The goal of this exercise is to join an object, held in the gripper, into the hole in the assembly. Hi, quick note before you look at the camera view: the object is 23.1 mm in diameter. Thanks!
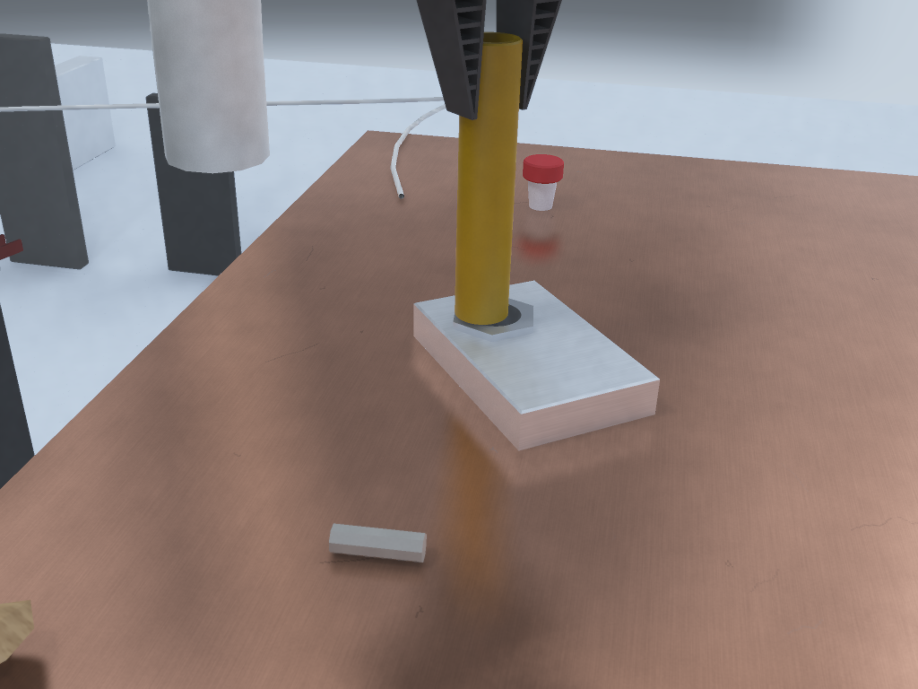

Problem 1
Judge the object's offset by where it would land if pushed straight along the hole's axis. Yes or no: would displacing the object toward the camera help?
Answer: No

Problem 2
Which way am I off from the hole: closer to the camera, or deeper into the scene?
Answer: Closer to the camera.
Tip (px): (481, 312)
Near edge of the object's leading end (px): (480, 324)
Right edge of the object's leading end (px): (508, 313)
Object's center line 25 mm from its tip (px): (483, 259)
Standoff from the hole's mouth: 1.3 mm
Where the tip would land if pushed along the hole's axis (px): (481, 315)
